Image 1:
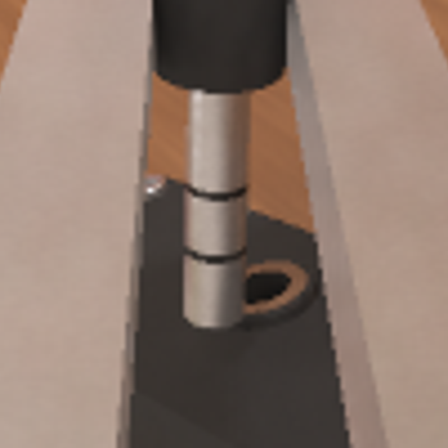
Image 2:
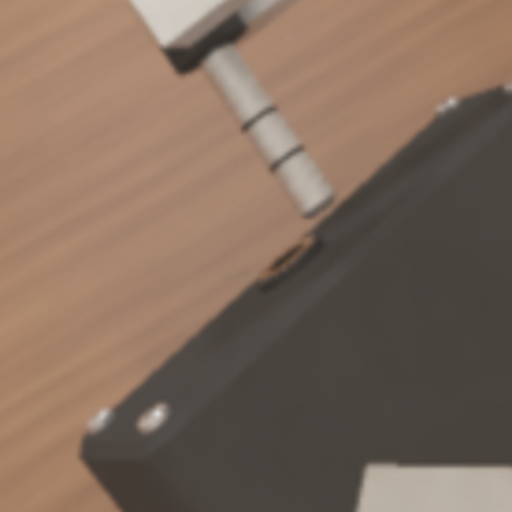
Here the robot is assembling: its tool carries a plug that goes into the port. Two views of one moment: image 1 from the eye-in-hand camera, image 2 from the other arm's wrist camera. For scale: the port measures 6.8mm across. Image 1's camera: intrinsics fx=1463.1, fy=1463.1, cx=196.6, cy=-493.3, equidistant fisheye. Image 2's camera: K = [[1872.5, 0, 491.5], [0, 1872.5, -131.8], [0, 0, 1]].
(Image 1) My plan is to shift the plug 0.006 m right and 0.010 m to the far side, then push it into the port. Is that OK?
Not yet. Swing the plug's tail end 15 degrees left, pivoting on its tip. Then make that move, and guide it straight in.

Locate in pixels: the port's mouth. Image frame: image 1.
(261, 287)

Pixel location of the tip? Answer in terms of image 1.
(213, 319)

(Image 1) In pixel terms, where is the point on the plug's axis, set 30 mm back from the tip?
(219, 68)

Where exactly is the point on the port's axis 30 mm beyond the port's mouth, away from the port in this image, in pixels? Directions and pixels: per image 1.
(195, 61)

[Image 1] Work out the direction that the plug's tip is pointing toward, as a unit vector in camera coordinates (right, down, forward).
[-0.02, 1.00, 0.00]

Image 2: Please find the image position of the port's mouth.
(286, 257)

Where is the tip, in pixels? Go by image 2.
(322, 210)

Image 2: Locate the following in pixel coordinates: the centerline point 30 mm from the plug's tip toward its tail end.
(213, 51)

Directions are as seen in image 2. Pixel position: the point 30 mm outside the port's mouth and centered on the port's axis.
(170, 104)

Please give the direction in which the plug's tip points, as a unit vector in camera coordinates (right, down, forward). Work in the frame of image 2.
[0.58, 0.79, -0.18]

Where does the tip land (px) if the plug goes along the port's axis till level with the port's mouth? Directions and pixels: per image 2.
(336, 229)

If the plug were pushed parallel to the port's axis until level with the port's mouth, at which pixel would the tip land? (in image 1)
(222, 346)

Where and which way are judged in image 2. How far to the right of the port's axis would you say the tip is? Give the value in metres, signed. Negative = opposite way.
0.009

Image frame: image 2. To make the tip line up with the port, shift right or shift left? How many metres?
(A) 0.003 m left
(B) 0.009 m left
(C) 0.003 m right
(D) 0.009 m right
B

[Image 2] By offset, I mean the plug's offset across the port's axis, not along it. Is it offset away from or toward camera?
Toward

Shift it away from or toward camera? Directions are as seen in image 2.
Away
